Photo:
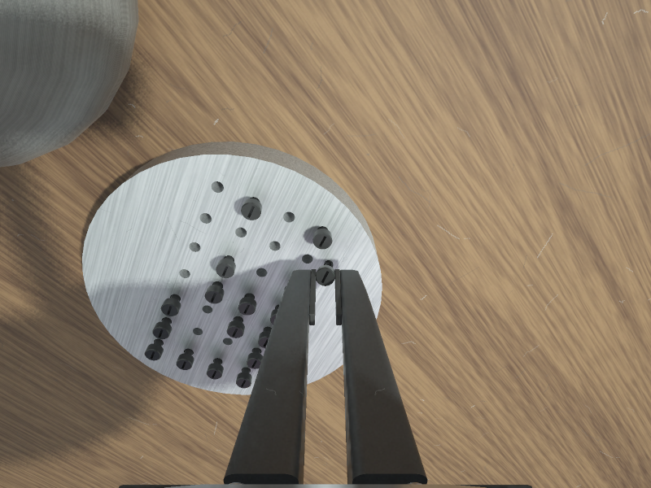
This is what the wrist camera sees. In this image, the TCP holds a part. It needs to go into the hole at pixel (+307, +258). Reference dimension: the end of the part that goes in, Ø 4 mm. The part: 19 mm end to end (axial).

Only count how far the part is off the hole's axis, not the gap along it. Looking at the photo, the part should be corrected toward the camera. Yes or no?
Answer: Yes

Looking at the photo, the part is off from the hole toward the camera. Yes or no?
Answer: No

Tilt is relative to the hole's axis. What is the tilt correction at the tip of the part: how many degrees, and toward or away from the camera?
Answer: 18° toward the camera

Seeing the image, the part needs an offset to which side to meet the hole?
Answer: The left

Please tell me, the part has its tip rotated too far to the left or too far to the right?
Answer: Too far to the right.

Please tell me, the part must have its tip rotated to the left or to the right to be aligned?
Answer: To the left.
